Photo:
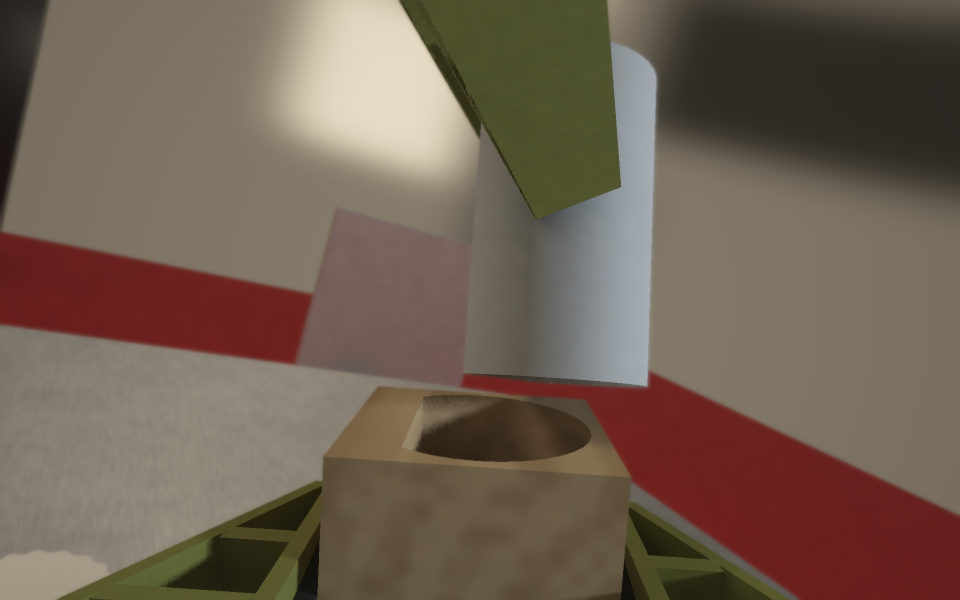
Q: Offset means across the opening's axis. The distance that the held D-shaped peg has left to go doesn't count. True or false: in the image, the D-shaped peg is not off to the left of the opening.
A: True
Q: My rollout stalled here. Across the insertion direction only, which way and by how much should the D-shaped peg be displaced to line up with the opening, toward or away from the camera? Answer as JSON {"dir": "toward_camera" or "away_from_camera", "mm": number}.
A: {"dir": "toward_camera", "mm": 8}
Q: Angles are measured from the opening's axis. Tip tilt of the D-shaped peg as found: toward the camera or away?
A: As found, the tip is tilted 14° toward the camera.
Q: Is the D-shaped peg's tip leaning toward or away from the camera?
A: It's leaning toward the camera.
